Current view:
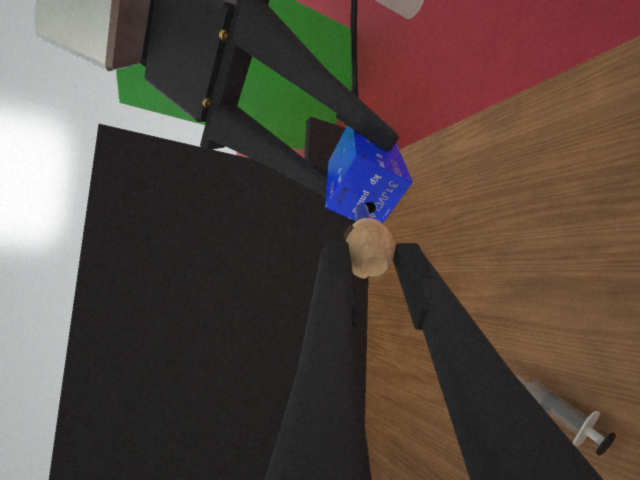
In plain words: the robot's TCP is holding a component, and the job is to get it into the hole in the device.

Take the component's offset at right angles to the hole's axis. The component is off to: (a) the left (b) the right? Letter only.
a
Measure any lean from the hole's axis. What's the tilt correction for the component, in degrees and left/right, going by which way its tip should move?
3.5° right
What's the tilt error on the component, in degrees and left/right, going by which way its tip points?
3.5° left
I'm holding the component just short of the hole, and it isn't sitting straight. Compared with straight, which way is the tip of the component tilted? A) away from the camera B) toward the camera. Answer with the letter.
A
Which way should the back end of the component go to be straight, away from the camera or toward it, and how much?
Away from the camera, 1.5 degrees.
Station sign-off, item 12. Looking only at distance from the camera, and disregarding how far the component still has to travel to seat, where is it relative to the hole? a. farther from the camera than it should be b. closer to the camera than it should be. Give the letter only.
b
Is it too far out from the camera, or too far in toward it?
Too far in toward the camera, 4 mm.
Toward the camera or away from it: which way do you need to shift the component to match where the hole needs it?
Away
